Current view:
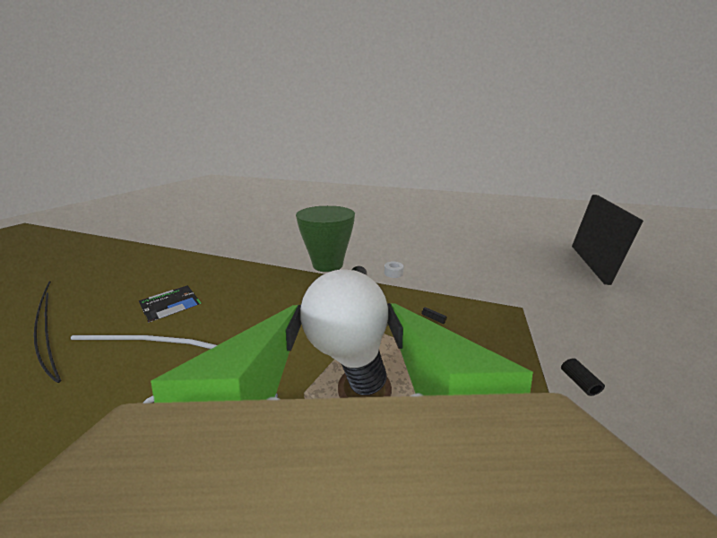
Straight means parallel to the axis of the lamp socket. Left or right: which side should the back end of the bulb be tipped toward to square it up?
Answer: Right
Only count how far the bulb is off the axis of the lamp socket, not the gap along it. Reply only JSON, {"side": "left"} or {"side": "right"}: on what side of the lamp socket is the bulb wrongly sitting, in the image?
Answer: {"side": "right"}
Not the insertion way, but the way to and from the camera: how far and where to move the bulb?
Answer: 3 mm closer to the camera
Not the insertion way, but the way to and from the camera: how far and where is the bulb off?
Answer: 3 mm too far from the camera
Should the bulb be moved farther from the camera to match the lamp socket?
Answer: No
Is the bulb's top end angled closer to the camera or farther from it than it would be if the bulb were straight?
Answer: It's angled closer to the camera.
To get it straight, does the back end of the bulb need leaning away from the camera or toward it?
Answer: Away from the camera
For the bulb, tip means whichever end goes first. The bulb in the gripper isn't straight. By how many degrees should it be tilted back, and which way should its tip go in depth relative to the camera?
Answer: 2°, tip toward the camera
